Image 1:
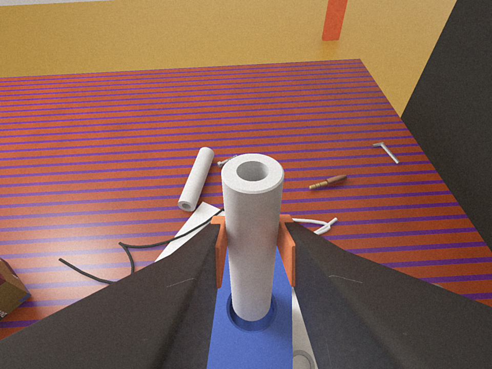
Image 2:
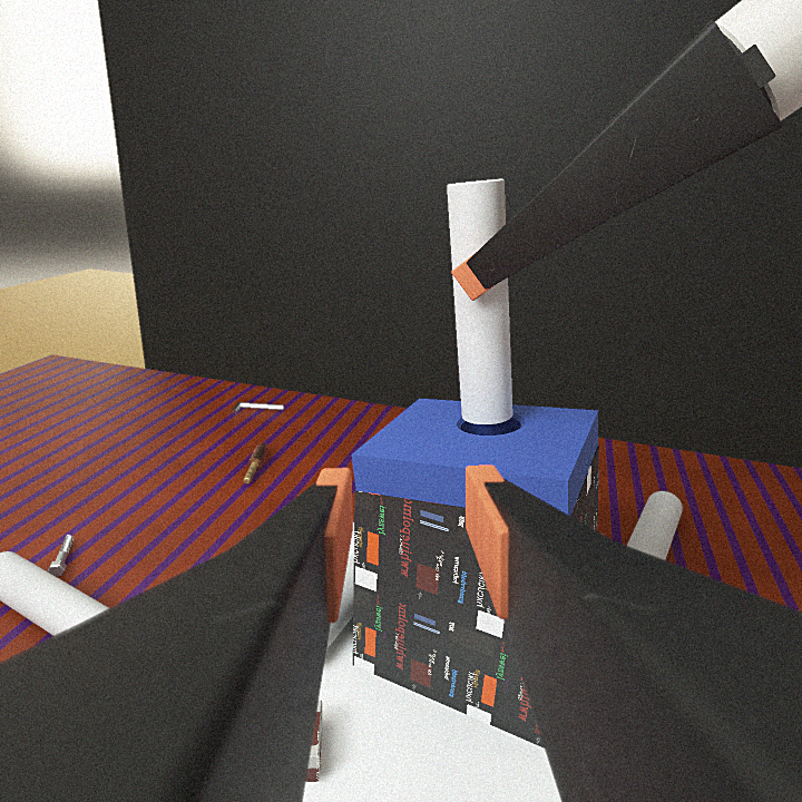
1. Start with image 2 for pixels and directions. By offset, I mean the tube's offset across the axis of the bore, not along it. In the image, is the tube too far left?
Yes

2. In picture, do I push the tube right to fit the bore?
Yes

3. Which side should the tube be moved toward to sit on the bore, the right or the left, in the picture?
right
